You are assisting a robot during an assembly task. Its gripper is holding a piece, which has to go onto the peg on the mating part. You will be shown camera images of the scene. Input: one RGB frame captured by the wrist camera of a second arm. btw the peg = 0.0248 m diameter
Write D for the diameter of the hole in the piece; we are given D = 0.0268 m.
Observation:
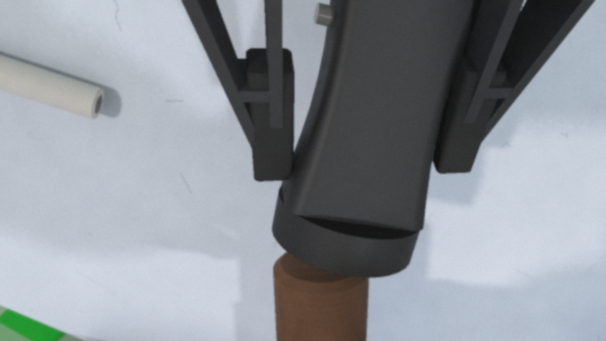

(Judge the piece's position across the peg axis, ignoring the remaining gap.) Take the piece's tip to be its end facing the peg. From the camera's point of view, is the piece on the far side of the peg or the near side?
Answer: The near side

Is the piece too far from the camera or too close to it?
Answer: Too close to the camera, by 8 mm.

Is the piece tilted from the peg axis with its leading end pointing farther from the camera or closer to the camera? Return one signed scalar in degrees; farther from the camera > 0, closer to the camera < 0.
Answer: -2

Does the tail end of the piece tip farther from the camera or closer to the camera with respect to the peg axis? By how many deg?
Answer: farther, 2°

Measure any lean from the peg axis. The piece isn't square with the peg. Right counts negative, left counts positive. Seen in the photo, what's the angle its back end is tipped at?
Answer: -12°

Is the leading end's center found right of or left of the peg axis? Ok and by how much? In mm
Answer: right, 5 mm

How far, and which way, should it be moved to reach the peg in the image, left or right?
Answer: 5 mm left
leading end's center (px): (342, 240)
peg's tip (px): (321, 260)
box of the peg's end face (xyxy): [280, 241, 362, 282]
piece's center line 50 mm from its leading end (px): (398, 16)
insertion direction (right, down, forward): [-0.03, 0.90, 0.43]
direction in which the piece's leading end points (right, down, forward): [-0.23, 0.89, 0.39]
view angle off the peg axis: 60°
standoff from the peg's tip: 10 mm
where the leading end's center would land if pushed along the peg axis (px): (341, 277)
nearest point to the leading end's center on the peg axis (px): (321, 224)
